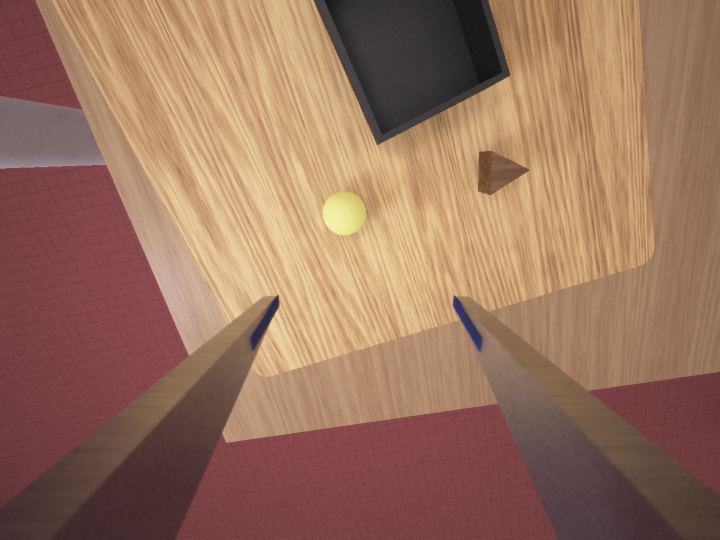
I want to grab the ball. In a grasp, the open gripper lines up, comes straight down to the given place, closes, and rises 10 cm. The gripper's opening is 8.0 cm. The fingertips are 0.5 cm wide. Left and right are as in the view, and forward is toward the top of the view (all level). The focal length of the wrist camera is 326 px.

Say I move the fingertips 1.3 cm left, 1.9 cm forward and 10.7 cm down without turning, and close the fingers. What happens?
The fingers miss it, and close on air.
